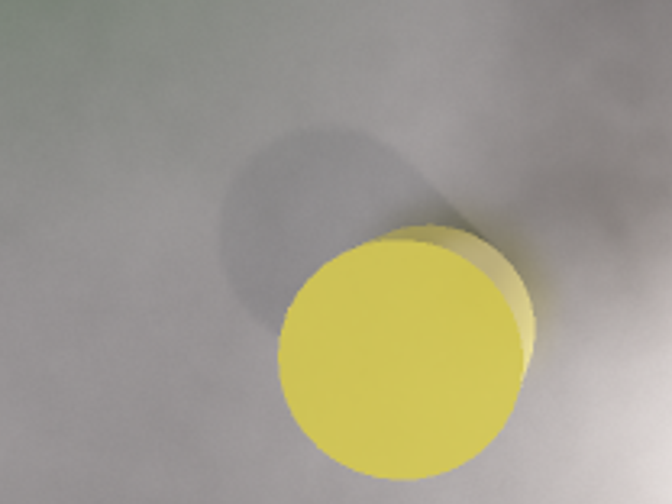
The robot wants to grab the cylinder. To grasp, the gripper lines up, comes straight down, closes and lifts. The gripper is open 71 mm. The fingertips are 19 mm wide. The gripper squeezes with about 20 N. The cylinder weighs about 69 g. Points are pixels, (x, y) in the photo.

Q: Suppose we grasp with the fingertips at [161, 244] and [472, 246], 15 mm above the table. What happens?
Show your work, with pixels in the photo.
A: Way in: a finger hits the cylinder at [461, 256].
Answer: A finger hits the cylinder on the way in.
